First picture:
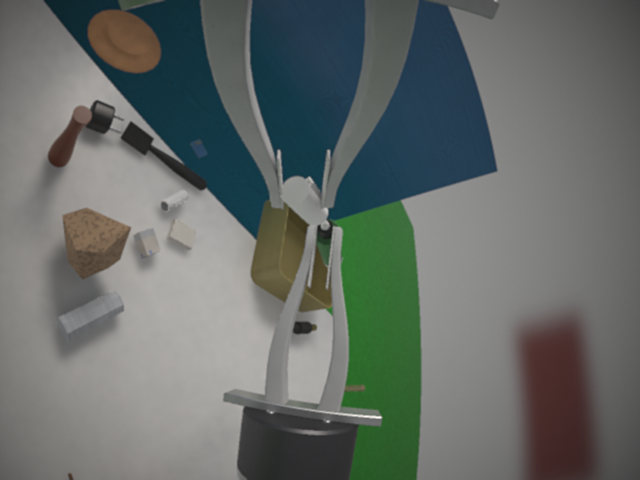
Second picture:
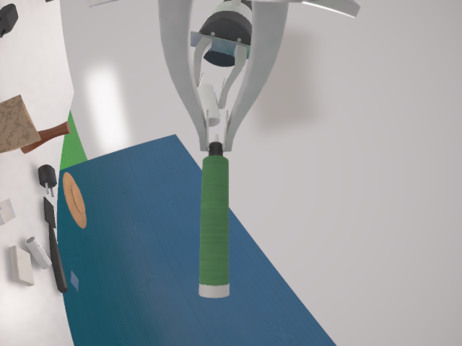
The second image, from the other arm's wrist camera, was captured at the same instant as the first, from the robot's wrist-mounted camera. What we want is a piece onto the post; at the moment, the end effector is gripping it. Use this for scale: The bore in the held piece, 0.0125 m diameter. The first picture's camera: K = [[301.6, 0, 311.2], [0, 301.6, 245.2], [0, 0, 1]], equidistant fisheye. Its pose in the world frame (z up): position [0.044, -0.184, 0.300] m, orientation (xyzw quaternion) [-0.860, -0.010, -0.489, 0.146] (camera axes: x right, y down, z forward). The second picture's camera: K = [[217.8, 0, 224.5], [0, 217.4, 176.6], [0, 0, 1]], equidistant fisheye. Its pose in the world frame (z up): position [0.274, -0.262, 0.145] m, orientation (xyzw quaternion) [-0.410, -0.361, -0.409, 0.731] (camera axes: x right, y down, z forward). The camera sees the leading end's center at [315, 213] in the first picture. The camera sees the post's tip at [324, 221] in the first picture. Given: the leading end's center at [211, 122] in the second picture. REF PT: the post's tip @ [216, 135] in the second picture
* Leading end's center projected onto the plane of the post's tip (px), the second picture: [210, 135]
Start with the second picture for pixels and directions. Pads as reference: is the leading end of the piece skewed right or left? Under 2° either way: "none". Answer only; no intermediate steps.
Right
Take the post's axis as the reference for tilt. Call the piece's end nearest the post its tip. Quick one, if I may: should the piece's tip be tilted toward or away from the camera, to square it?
Toward
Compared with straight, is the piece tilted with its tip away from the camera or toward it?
It's tilted with its tip away from the camera.
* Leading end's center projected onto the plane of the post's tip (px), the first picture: [317, 220]
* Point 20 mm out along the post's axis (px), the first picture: [321, 210]
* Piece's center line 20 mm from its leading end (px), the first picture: [305, 202]
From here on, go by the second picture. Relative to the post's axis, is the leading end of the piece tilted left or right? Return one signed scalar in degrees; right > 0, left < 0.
11
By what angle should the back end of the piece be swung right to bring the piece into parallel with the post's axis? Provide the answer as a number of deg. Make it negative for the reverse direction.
11
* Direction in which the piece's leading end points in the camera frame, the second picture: [0.19, 0.94, -0.30]
